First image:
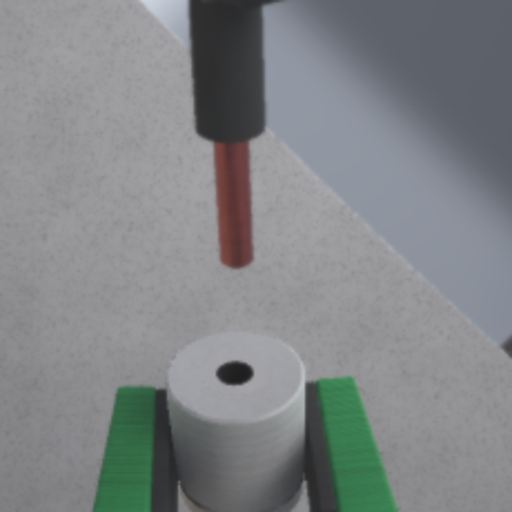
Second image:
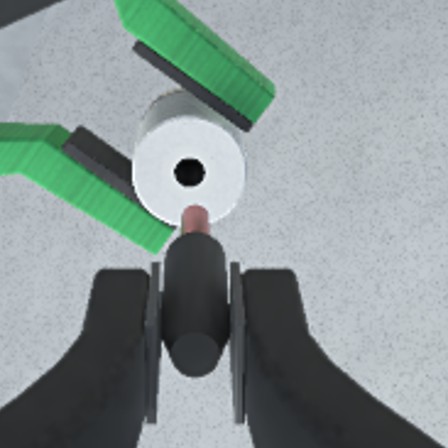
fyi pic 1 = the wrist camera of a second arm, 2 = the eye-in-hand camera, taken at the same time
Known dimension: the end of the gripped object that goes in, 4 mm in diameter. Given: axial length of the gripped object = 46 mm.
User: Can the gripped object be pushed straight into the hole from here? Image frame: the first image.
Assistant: Not yet. Move the gripped object 1.0 mm left and 1.8 mm towards the camera. Then slide it straight in.
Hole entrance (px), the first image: (234, 373)
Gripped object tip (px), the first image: (236, 262)
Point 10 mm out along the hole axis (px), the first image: (231, 314)
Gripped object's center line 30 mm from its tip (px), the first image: (226, 22)
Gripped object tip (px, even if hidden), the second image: (195, 217)
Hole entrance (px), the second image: (189, 172)
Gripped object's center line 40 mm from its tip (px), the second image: (195, 331)
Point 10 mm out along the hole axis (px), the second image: (189, 191)
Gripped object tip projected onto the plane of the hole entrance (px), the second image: (195, 184)
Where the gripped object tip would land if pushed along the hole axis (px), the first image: (242, 363)
